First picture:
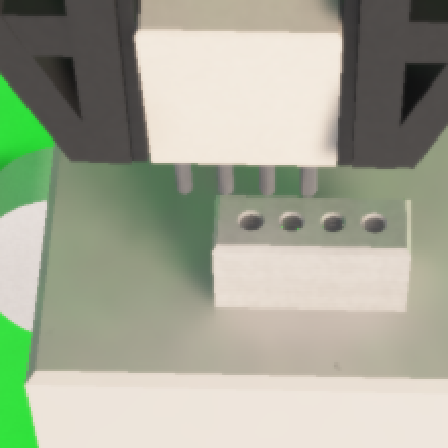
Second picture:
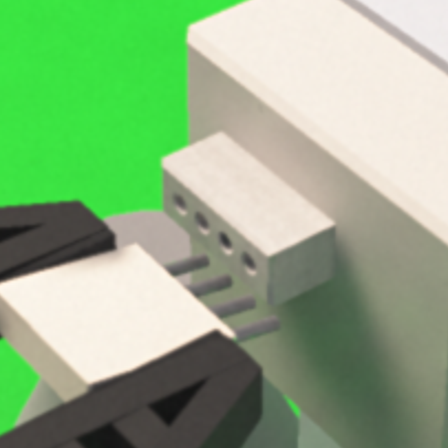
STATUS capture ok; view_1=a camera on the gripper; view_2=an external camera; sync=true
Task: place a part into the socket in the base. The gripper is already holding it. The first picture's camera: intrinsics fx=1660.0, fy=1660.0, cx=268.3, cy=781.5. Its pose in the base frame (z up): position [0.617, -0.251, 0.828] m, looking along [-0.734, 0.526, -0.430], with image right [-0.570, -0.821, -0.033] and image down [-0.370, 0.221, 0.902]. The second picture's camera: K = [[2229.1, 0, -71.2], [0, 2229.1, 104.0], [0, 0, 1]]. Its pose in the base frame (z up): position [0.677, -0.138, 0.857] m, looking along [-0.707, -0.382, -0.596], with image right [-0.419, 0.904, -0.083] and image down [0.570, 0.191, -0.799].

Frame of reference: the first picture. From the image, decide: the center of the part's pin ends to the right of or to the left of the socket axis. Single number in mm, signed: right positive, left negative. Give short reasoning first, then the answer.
Leading end at x=246, y=188, socket at x=312, y=221
Gap along the axis ≈ 1.3 mm
Pushed straight in, it lands at x=246, y=200
Its miss has a component of 65.6 px left
Scale that way ≈ 11.68 px/mm
Offset = 65.6 / 11.68 = 5.6 mm
Answer: -5.6
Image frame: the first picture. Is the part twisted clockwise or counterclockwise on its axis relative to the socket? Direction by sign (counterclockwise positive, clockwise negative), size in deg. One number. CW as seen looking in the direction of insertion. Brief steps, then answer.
Across its leading end, its midline runs from x=178, y=187 to x=315, y=190
Matched to the socket, that would run from x=178, y=187 to x=315, y=190
So it's rolled about 0°
Answer: 0
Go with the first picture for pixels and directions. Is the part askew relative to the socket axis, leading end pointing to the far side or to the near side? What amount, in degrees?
Far side, 11°
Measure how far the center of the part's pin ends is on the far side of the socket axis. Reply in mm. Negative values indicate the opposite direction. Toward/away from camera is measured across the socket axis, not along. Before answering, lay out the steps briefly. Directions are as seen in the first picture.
The first picture: leading end at x=246, y=188, socket at x=312, y=221
The second picture: leading end at x=239, y=290, socket at x=213, y=232
Let g be the gap along the axis, d the offset away from the first picture's camera, and s the offset to the right in the first picture
s ≈ -5.6 mm
In the first picture it looks 2.6 mm out along the axis: 0.7 g + 0.72 d + 0.02 s = 2.6
In the second picture it looks 5.7 mm across the axis (down is positive): 0.71 d - 0.7 s = 5.7
Solving: g = 1.3 mm, d = 2.5 mm
Answer: 2.5
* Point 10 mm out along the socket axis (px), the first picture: x=314, y=129
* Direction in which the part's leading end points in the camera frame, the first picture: [0.01, 0.26, 0.97]
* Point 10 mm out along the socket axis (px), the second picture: x=123, y=275
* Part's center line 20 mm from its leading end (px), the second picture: x=55, y=348
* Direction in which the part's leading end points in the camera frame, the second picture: [0.86, -0.21, 0.47]
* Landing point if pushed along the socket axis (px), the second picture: x=251, y=285
